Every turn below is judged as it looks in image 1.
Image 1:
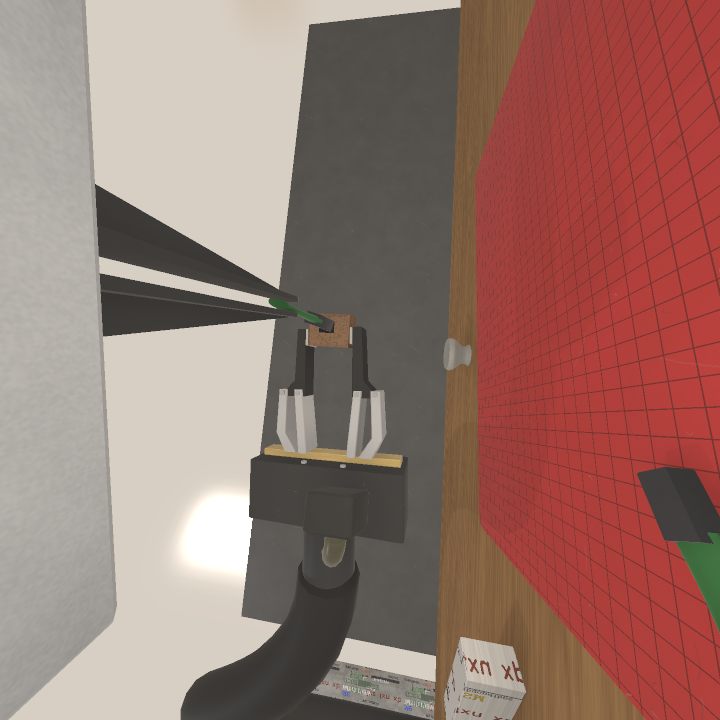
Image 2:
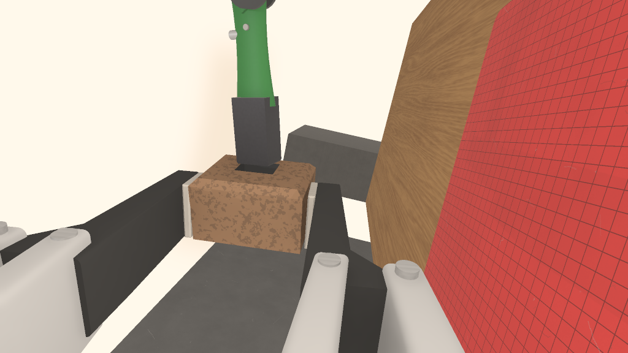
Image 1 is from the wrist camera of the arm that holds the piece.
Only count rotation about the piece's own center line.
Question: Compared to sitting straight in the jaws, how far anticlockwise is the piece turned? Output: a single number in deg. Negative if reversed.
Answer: -14
